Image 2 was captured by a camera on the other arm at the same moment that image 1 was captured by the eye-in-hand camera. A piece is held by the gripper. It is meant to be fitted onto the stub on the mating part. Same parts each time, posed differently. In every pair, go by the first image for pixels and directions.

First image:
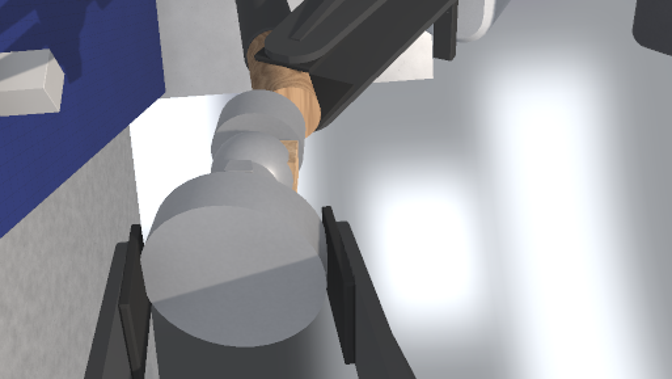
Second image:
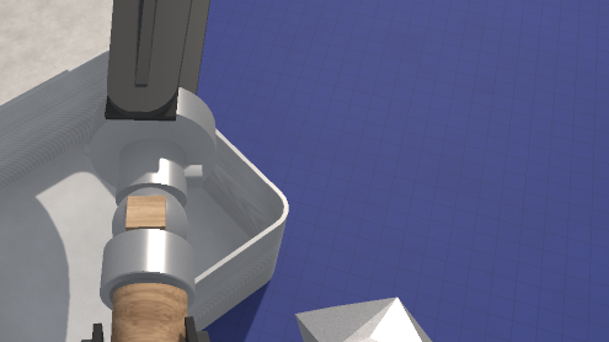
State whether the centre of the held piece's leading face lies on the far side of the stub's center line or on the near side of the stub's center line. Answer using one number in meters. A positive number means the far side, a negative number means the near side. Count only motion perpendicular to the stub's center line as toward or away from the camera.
0.0006
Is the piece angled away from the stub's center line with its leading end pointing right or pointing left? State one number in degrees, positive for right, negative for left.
11
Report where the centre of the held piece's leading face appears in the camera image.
[261, 127]
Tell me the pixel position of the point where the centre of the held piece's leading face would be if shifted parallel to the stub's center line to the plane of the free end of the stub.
[261, 123]
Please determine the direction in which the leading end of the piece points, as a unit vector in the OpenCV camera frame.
[0.11, -0.50, 0.86]

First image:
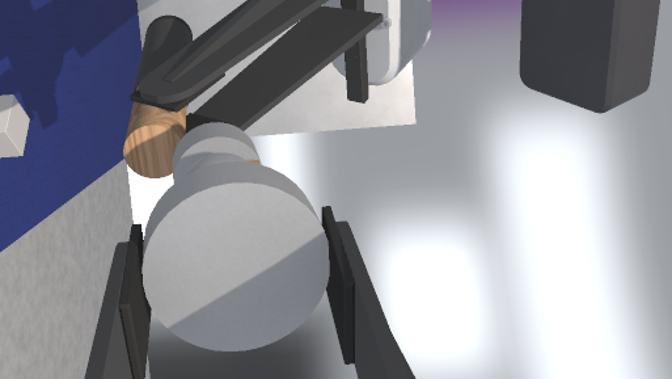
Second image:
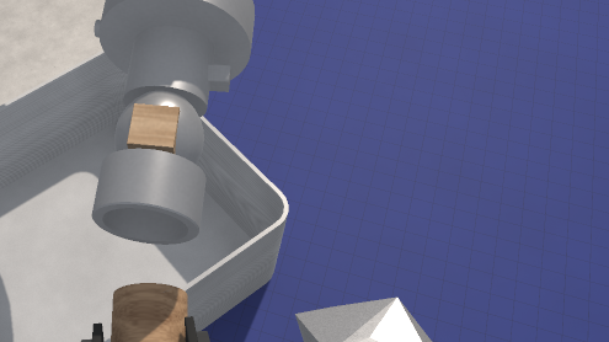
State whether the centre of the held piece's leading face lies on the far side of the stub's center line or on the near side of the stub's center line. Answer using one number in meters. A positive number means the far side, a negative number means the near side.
-0.0028
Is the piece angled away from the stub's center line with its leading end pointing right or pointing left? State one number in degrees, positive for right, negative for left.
-3
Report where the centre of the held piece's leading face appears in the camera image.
[215, 162]
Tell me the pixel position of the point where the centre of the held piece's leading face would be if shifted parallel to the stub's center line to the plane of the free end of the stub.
[214, 145]
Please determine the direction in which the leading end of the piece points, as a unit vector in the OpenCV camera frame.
[-0.13, -0.29, 0.95]

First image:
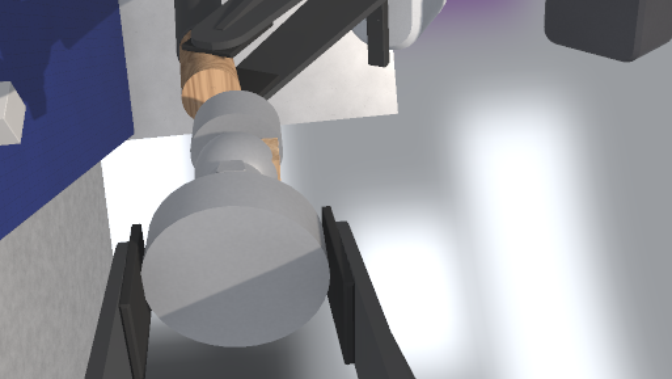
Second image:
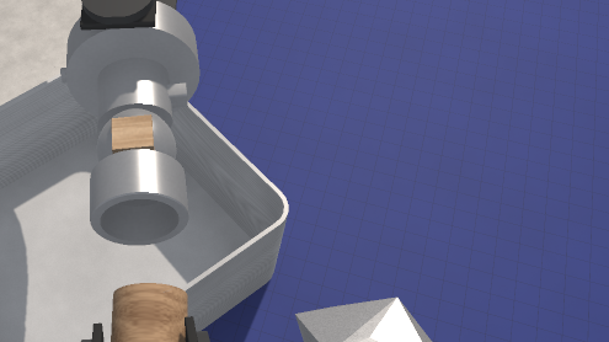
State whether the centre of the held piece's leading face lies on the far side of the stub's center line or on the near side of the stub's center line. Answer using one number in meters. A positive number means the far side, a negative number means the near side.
0.0027
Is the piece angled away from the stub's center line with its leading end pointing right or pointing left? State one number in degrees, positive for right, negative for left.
6
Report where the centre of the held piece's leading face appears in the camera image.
[236, 128]
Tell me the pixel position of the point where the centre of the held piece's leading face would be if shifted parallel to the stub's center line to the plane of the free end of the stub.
[231, 102]
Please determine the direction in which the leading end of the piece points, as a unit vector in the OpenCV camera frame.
[-0.01, -0.50, 0.87]

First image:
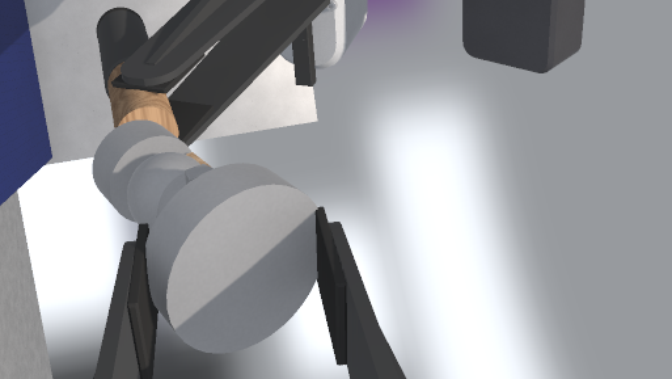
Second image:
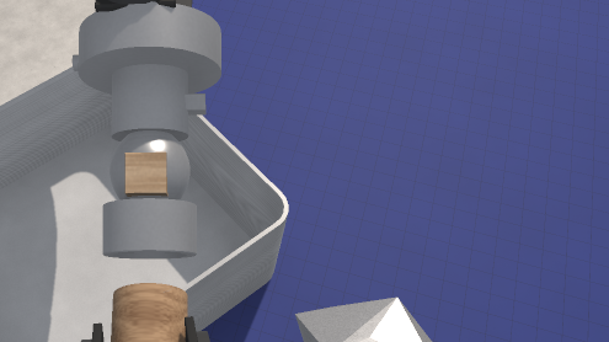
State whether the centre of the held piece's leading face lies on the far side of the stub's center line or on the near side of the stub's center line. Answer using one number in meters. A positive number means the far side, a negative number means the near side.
0.0006
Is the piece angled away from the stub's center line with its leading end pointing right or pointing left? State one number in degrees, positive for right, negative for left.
-18
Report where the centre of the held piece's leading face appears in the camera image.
[134, 161]
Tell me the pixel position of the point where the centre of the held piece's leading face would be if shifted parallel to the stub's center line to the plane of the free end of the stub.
[130, 141]
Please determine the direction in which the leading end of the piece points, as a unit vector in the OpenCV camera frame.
[-0.53, -0.31, 0.79]

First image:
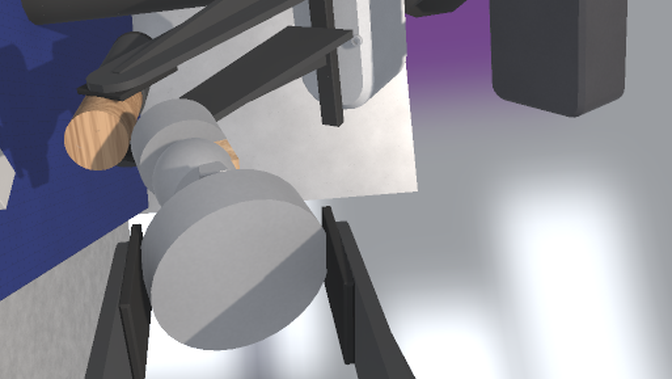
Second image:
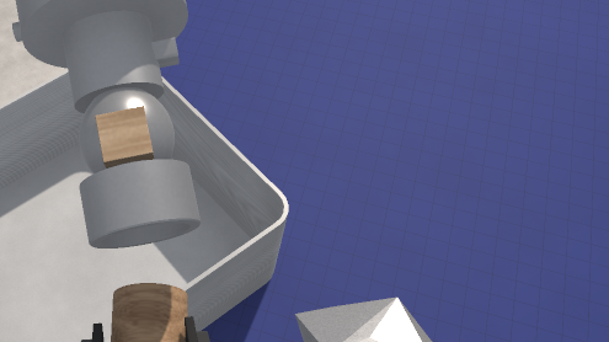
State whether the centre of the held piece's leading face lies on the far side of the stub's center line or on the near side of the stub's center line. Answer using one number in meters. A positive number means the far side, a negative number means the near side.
-0.0088
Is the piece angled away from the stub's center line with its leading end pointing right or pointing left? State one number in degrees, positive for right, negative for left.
-18
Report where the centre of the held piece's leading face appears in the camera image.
[174, 138]
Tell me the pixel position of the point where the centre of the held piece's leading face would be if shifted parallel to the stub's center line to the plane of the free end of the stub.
[175, 130]
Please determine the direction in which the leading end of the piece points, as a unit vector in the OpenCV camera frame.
[-0.33, -0.44, 0.83]

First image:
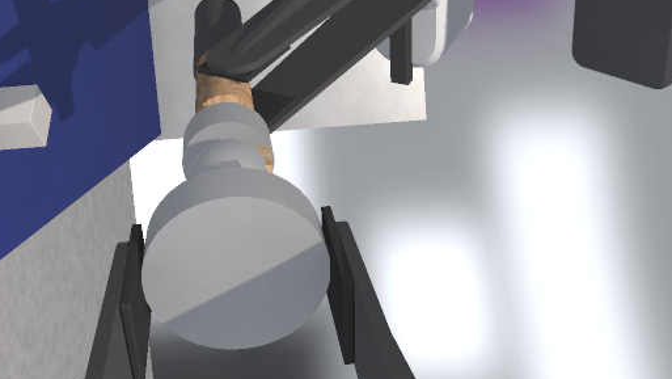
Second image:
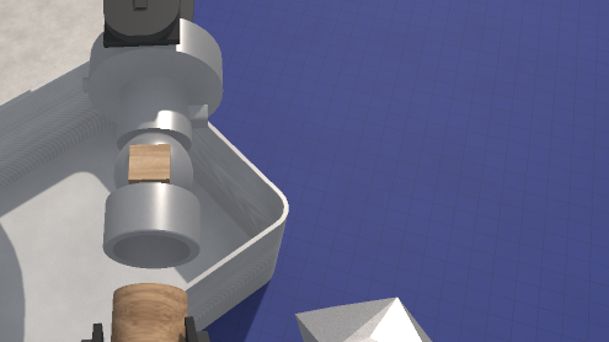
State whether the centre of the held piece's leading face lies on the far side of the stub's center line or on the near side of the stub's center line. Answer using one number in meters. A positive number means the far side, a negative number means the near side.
0.0000
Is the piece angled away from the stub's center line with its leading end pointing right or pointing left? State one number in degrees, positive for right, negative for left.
0
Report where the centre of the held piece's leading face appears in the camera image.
[226, 140]
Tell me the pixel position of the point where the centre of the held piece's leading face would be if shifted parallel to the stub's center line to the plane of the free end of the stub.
[225, 122]
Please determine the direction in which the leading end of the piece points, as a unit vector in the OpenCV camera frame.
[-0.07, -0.42, 0.91]
